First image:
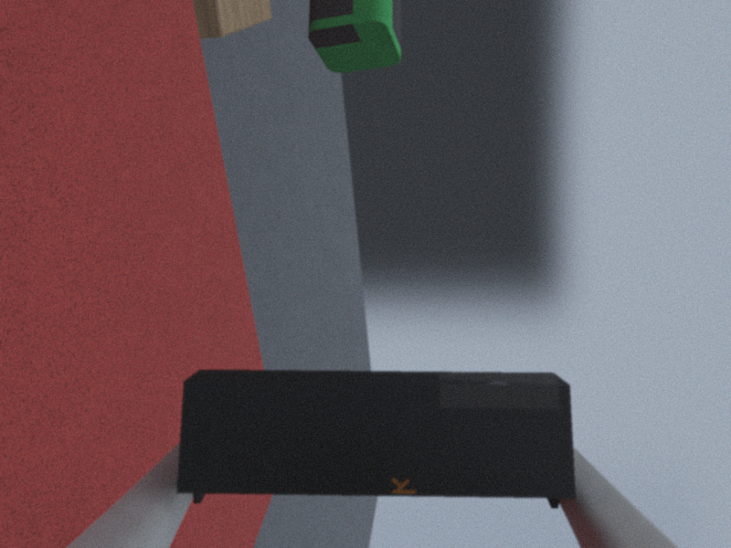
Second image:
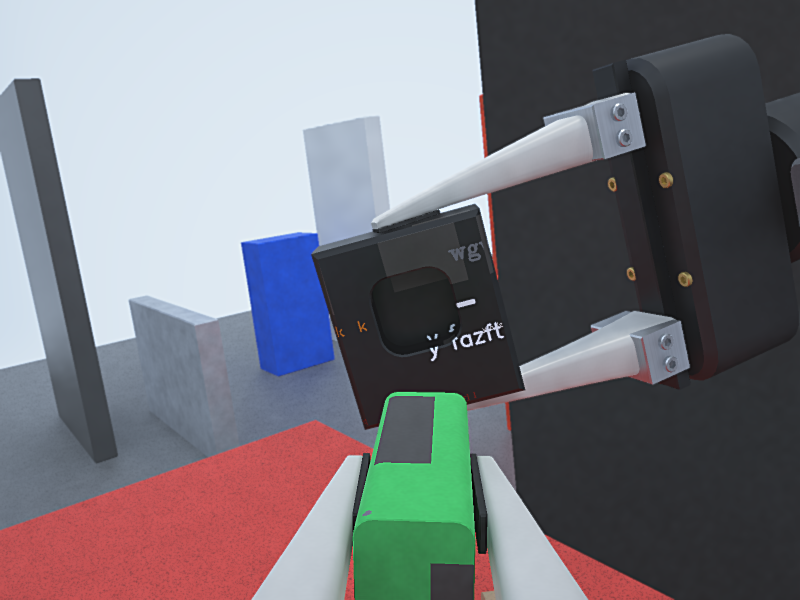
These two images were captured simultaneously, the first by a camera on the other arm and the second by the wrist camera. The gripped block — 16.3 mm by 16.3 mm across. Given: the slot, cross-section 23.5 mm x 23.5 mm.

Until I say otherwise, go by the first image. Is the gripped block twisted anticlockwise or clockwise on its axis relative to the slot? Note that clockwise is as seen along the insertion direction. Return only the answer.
clockwise
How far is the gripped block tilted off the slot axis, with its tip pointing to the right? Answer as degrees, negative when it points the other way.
0
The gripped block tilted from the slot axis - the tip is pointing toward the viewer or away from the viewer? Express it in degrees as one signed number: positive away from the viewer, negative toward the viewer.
-3
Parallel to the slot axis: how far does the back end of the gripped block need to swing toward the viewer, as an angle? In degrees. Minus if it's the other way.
3
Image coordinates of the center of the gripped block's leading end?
(355, 49)
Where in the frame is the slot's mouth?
(397, 374)
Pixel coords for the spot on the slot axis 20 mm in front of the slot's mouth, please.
(397, 268)
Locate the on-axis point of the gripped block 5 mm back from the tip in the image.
(356, 27)
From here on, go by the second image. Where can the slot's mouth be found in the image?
(415, 312)
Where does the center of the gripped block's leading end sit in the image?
(425, 430)
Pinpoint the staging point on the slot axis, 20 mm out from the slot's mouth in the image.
(415, 330)
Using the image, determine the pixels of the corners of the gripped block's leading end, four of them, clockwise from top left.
(384, 391), (467, 392), (466, 469), (385, 467)
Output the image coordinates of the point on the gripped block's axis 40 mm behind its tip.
(416, 545)
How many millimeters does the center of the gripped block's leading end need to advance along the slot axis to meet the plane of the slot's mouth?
66 mm
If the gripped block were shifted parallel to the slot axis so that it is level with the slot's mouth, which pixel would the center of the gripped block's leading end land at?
(423, 339)
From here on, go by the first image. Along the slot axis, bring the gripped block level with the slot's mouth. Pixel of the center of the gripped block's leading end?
(351, 374)
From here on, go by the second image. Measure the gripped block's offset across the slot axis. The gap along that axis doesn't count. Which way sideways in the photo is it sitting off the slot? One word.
right
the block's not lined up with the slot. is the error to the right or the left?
to the right
